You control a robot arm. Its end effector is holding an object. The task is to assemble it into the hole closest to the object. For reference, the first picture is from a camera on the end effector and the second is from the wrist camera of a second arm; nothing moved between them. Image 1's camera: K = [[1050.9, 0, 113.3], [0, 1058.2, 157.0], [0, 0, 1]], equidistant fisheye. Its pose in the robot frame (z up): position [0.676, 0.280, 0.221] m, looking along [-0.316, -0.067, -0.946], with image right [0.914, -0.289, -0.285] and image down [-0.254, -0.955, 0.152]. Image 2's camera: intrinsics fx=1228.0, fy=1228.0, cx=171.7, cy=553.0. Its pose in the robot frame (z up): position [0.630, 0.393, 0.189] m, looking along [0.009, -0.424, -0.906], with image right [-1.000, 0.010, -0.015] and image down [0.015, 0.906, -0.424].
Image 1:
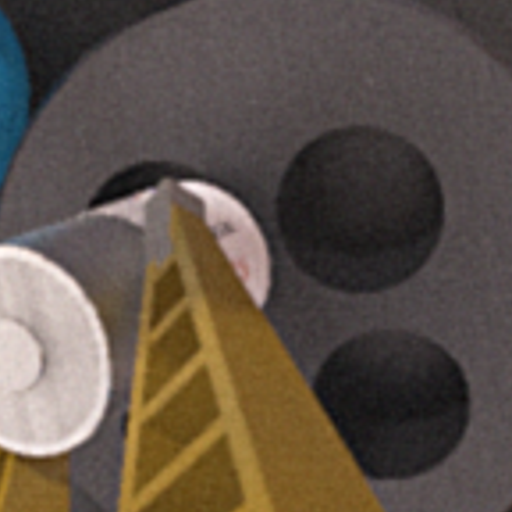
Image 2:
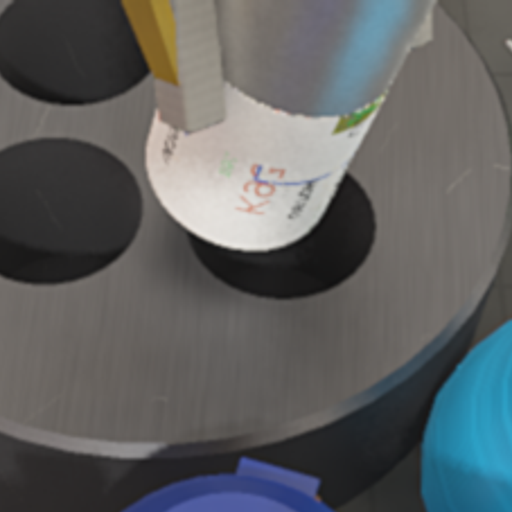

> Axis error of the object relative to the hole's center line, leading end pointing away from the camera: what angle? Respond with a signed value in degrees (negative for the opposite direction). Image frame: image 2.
3
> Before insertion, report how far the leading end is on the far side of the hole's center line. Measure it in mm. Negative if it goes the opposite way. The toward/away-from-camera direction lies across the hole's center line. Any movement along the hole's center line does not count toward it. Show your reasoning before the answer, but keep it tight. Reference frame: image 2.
Image 2: leading end at [238, 170], hole at [280, 221]
Image 1: leading end at [193, 264], hole at [160, 241]
Let g be the gap along the axis, d the offset away from image 2's camera, and s the offset to the right in image 2
s ≈ -8.2 mm
In image 2 it looks 8.1 mm out along the axis: 0.65 g + 0.76 d + 0.02 s = 8.1
In image 1 it looks 7.7 mm across the axis (down is positive): 0.84 d - 0.55 s = 7.7
Solving: g = 8.3 mm, d = 3.8 mm
So: 3.8
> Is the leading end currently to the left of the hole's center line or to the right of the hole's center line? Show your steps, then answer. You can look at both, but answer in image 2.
Leading end at [238, 170], hole at [280, 221]
Gap along the axis ≈ 8.3 mm
Pushed straight in, it lands at [236, 202]
Its miss has a component of 45.6 px to the left
Scale that way ≈ 5.55 px/mm
Offset = 45.6 / 5.55 = 8.2 mm
So: Left
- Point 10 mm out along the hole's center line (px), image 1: [148, 253]
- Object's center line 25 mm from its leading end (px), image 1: [131, 295]
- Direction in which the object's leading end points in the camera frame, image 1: [0.50, -0.14, 0.85]
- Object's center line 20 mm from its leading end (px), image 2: [270, 91]
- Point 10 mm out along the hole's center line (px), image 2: [284, 183]
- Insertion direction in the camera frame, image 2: [0.01, 0.42, 0.91]
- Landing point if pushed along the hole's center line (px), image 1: [201, 254]
